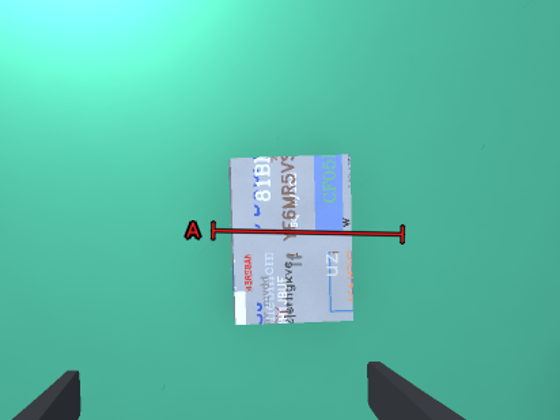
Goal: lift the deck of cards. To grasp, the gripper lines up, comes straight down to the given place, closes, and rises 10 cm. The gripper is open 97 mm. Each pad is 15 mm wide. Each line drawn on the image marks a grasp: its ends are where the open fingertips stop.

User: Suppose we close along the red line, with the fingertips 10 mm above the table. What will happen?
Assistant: It's held firmly, and lifts cleanly.
